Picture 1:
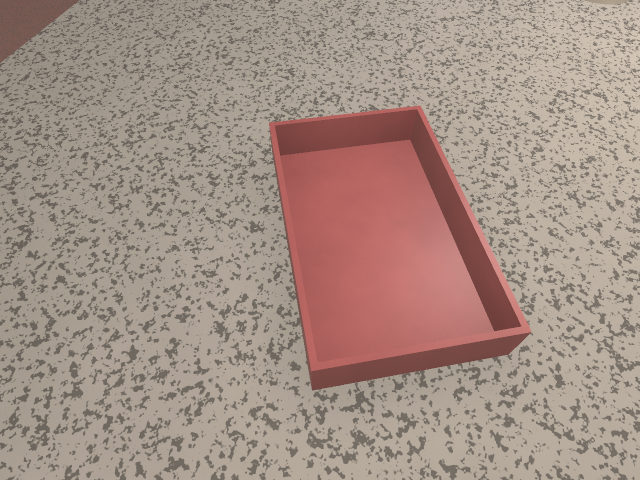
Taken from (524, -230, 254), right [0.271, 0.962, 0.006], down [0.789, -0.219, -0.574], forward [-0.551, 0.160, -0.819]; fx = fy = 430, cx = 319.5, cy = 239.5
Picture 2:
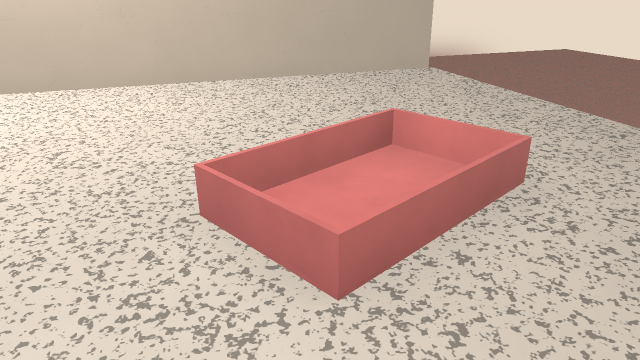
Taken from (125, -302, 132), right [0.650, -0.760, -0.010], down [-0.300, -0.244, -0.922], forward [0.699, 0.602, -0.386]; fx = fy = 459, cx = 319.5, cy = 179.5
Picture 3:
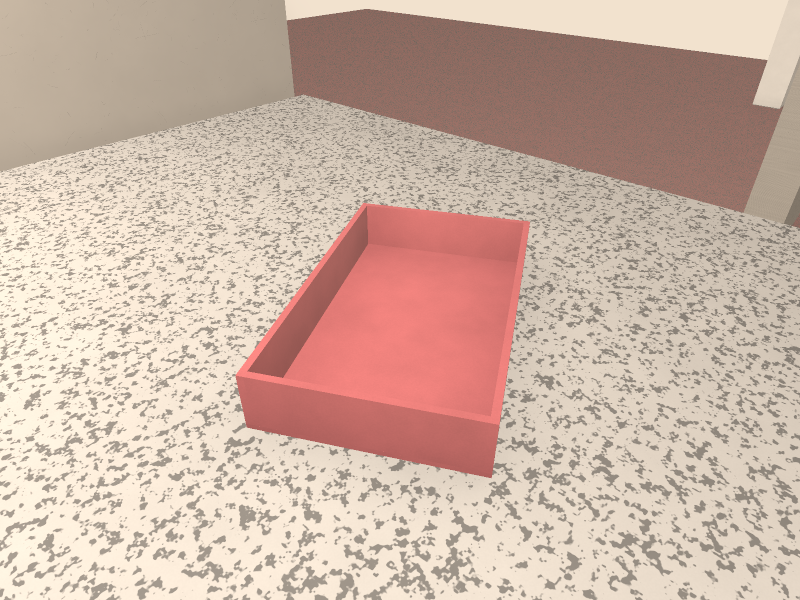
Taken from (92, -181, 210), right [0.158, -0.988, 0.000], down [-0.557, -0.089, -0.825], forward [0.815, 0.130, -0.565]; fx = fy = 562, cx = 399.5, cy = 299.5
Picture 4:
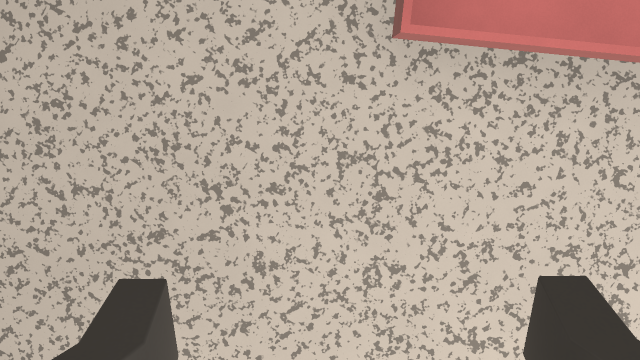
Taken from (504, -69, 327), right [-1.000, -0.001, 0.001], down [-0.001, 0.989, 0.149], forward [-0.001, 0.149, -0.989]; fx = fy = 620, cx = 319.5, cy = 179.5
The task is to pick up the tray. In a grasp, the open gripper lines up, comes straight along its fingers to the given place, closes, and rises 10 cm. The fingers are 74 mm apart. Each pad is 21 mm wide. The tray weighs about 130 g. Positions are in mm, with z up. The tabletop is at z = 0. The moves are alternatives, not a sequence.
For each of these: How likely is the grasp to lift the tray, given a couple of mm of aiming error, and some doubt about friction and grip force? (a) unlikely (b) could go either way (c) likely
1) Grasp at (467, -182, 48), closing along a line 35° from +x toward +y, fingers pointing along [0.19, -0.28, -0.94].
a
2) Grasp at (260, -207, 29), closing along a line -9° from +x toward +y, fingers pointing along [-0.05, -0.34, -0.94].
a
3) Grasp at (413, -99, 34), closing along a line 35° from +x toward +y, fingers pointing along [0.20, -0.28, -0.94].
a
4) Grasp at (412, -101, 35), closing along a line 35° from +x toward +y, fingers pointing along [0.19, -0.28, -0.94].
a
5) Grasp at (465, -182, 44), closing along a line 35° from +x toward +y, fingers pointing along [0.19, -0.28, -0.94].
a
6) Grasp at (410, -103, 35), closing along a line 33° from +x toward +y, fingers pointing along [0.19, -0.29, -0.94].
a
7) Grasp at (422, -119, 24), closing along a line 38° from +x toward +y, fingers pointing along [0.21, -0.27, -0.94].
a
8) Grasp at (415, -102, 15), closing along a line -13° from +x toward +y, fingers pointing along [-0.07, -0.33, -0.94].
a
